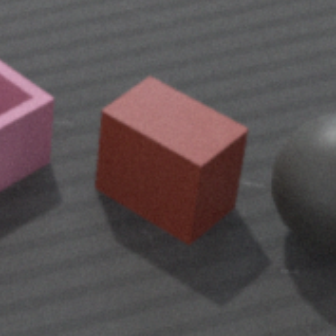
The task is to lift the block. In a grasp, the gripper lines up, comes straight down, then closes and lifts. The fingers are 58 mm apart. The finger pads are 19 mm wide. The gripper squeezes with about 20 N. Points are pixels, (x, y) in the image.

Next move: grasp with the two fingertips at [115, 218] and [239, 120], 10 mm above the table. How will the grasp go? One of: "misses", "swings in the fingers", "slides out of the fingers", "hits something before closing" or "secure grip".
secure grip
